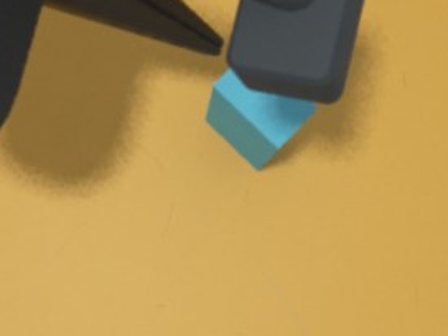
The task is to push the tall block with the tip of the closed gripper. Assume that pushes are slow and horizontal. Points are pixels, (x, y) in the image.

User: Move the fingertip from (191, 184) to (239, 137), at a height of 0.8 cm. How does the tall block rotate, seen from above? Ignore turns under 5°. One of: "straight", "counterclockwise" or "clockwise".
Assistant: straight
